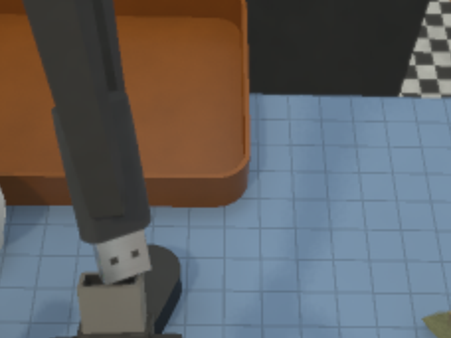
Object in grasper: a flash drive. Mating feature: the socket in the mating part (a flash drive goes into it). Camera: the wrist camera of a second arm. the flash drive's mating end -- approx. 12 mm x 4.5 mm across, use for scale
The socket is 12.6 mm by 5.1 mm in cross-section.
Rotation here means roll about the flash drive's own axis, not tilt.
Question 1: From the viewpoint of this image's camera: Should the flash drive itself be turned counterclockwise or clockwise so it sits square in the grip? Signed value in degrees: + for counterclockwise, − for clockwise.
-26

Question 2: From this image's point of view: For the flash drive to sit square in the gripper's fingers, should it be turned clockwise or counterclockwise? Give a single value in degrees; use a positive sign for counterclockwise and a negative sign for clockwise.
-26

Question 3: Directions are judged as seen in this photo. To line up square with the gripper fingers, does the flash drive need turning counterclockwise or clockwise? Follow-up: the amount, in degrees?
clockwise, 26 degrees
